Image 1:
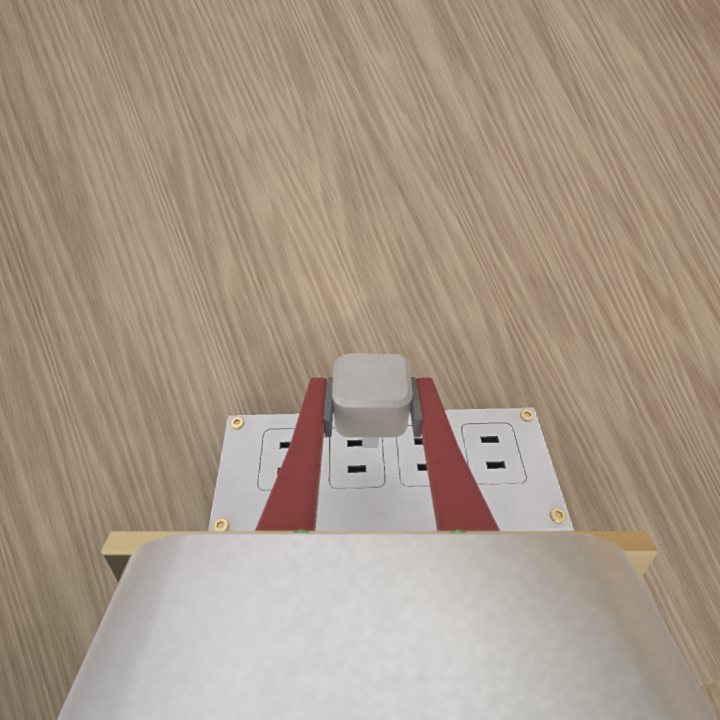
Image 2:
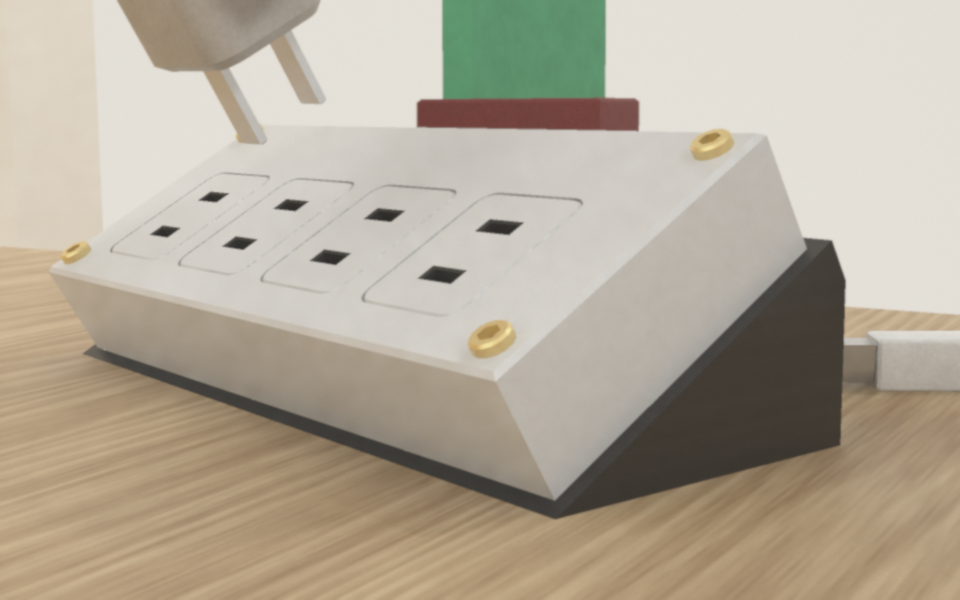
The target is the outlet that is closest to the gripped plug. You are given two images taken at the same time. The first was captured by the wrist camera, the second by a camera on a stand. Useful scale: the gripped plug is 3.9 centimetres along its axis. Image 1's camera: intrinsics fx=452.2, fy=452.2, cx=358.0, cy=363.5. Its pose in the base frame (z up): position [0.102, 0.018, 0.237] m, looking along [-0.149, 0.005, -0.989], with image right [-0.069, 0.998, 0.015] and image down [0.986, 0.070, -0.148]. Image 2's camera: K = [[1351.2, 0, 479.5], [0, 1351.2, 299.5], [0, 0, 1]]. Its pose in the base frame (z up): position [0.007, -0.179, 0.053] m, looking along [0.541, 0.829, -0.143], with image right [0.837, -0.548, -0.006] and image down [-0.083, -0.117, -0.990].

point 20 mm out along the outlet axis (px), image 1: (356, 433)
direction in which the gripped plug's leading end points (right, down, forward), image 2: [0.40, 0.81, 0.43]
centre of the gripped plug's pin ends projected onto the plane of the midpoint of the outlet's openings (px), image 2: (342, 230)
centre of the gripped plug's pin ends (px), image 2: (285, 122)
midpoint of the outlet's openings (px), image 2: (357, 235)
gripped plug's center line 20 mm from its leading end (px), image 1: (370, 406)
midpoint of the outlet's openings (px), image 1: (356, 455)
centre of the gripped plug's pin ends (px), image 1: (369, 433)
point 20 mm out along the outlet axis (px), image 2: (303, 132)
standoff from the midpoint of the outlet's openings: 21.3 mm
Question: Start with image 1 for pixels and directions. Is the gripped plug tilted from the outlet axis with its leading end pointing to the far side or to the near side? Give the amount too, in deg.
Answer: 0°
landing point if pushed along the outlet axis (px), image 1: (368, 457)
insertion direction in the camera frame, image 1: [0.00, 0.62, 0.78]
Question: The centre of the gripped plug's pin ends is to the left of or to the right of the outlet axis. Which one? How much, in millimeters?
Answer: 5.6 mm right
